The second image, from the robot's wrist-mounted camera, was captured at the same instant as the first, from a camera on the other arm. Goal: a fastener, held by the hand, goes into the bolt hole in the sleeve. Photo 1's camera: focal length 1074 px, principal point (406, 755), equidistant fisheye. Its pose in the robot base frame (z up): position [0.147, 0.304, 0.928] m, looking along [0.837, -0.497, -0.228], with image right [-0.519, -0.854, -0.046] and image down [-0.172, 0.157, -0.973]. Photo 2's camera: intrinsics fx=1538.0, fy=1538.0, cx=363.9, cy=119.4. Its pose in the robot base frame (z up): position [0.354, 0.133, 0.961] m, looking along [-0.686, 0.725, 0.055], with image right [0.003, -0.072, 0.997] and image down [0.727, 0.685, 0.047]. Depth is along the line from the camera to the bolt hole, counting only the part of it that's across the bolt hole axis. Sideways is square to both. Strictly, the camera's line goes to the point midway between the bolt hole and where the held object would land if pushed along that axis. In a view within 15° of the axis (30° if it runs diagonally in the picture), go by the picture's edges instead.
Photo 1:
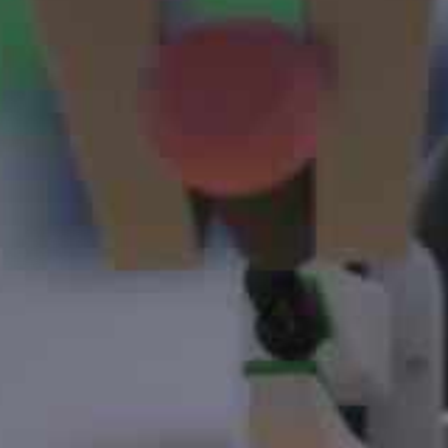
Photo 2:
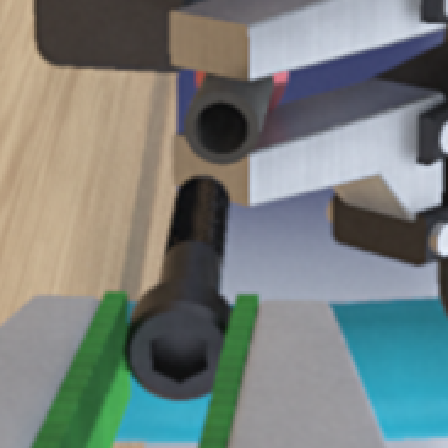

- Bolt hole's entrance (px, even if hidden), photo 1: (280, 223)
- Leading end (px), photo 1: (271, 277)
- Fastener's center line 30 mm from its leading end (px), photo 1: (289, 323)
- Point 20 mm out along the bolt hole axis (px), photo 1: (301, 281)
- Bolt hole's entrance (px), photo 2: (221, 128)
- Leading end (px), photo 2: (202, 199)
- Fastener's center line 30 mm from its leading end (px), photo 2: (184, 322)
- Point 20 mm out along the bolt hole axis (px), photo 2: (200, 180)
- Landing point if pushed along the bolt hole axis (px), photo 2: (220, 152)
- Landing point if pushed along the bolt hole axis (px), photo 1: (246, 226)
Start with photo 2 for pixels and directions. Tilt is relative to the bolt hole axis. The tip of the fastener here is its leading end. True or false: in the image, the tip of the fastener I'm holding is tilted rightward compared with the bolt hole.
False
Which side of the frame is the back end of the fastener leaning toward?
Right
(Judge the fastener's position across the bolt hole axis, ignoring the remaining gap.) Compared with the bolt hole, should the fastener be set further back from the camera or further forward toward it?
Further forward
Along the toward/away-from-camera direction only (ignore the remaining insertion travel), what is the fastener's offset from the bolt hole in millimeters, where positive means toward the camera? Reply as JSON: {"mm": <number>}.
{"mm": -2.8}
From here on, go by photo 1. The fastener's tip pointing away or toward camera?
toward
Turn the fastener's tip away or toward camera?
away
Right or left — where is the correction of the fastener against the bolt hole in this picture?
Right
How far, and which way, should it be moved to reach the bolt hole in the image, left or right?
2.8 mm right
